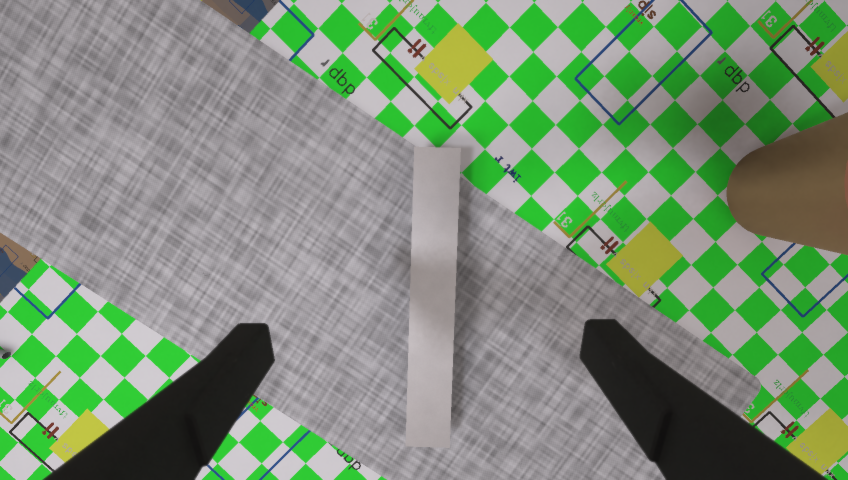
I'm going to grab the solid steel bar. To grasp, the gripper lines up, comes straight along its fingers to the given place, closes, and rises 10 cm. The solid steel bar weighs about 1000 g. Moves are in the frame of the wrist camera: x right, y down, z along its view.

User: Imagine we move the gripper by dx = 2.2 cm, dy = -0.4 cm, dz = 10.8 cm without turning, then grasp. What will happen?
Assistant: It's held firmly, and lifts cleanly.
